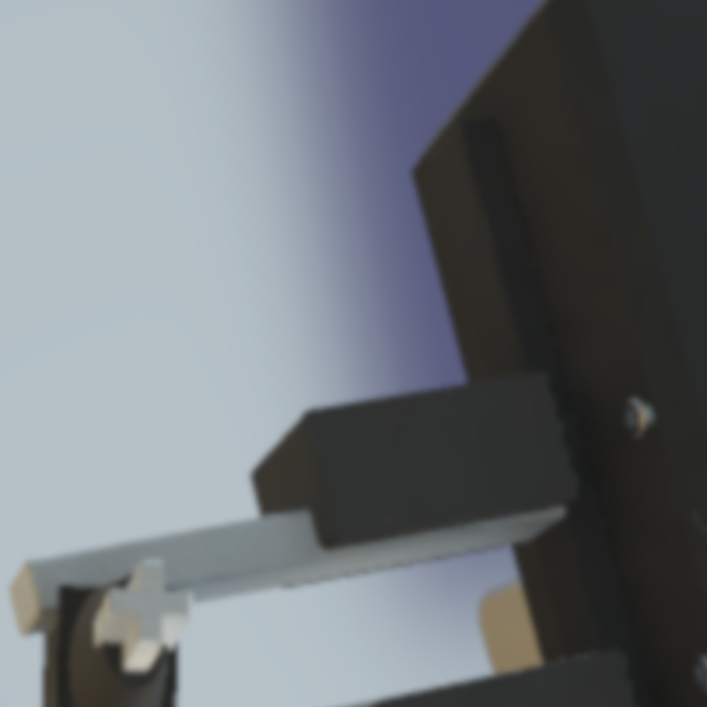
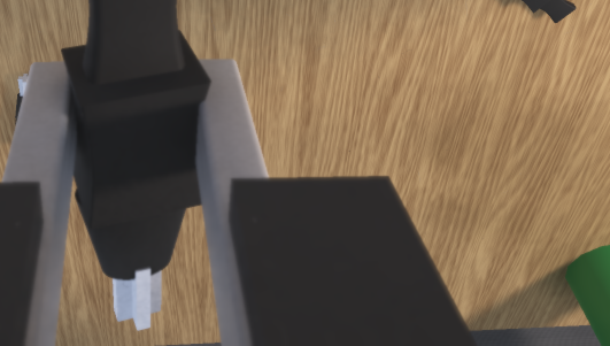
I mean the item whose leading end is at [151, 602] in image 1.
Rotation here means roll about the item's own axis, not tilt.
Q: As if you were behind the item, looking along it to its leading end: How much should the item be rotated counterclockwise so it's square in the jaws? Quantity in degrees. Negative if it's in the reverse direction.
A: -15
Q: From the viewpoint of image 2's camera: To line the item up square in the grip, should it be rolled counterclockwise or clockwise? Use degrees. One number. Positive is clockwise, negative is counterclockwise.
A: 15
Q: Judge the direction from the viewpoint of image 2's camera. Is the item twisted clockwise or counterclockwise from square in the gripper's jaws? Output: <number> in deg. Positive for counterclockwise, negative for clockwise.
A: 15
